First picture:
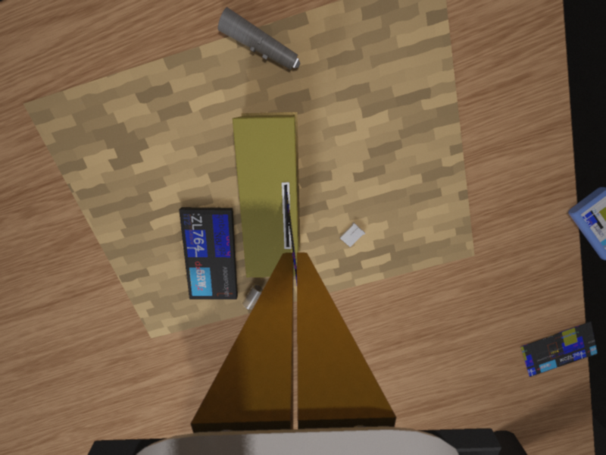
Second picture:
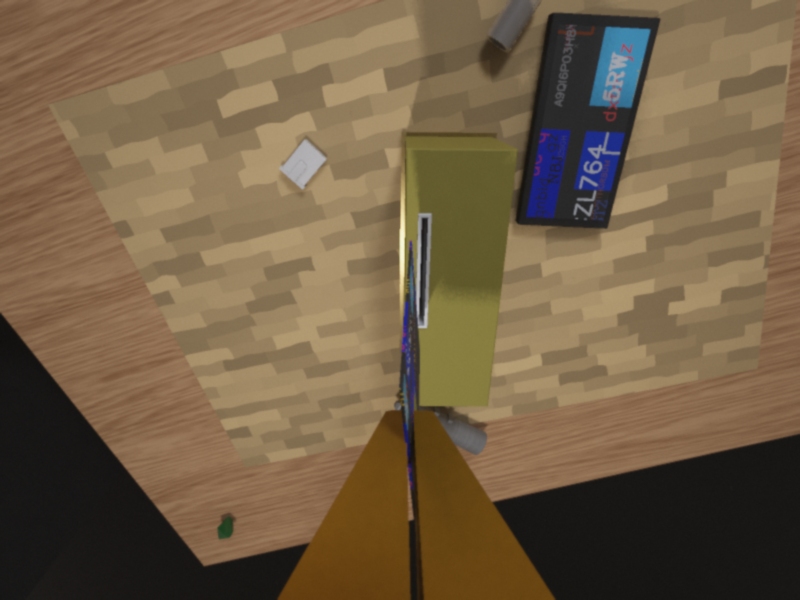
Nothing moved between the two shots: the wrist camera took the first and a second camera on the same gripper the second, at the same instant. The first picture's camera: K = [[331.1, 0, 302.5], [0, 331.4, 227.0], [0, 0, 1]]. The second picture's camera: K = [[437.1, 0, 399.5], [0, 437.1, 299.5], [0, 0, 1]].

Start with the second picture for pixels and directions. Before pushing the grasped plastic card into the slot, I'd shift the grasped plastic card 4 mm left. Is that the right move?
No. That move goes the wrong way. Tilt the grasped plastic card's rear end 3° right and 5° closer to the camera, pivoting on its leading end. Twist it 5° clockwise, as seen from its rear end. Shift the grasped plastic card 4 mm right. Then guide it straight in.

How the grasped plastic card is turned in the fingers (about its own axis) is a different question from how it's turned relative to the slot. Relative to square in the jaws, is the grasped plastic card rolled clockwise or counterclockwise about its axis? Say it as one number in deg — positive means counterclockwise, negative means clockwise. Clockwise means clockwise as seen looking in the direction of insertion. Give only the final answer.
5

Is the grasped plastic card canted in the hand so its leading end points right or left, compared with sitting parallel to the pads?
Right
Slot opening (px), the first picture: x=286, y=216
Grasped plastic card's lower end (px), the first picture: x=291, y=227
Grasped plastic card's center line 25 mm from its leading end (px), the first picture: x=292, y=236
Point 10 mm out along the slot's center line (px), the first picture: x=286, y=220
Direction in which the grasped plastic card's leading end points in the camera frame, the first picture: [-0.06, -0.25, 0.97]
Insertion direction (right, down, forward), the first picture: [-0.02, -0.35, 0.94]
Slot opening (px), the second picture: x=423, y=274
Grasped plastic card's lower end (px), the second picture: x=415, y=298
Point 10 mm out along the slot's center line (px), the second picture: x=423, y=282
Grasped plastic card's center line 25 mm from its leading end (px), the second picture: x=414, y=332
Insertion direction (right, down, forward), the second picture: [0.01, -0.42, 0.91]
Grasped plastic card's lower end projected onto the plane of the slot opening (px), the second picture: x=413, y=275
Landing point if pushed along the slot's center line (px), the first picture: x=291, y=216
